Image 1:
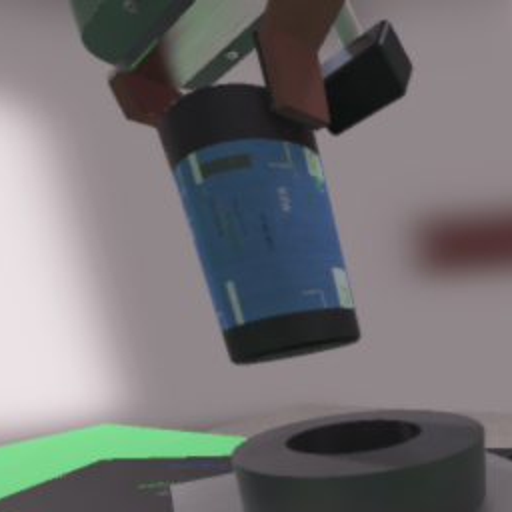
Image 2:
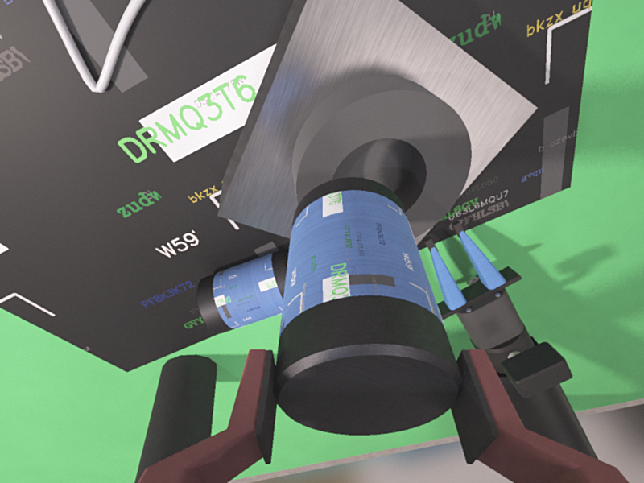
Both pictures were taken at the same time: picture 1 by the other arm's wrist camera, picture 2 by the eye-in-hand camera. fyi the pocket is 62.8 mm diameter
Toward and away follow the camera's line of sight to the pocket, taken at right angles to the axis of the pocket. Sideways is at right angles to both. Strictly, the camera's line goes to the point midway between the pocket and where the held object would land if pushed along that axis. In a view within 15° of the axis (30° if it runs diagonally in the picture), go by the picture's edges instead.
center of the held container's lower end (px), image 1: (299, 353)
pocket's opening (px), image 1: (354, 434)
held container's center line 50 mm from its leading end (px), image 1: (268, 237)
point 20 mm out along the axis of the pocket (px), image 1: (349, 391)
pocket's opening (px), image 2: (378, 186)
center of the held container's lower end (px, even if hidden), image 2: (348, 225)
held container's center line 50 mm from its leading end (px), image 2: (356, 296)
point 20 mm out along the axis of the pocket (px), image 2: (388, 203)
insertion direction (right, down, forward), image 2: [-0.16, -0.64, 0.75]
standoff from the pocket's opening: 37.2 mm
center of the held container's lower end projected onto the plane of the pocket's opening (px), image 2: (335, 189)
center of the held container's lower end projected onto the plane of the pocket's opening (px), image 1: (311, 430)
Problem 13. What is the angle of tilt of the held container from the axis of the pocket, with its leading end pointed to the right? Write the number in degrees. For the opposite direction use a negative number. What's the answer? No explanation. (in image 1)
+6
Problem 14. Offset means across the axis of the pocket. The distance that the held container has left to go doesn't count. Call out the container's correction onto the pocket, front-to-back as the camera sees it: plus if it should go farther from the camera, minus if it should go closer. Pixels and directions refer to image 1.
-19.8 mm
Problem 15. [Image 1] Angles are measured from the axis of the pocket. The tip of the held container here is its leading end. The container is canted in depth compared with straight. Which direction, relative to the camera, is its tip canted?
Toward the camera
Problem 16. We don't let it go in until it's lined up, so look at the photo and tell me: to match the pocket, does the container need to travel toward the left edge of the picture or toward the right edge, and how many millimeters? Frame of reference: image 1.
Toward the right edge, 20.0 mm
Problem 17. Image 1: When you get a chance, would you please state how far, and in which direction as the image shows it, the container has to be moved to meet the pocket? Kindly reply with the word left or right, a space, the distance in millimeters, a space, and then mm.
right 20.0 mm
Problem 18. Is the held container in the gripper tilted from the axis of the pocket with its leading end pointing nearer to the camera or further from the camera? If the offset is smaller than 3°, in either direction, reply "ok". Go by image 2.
further
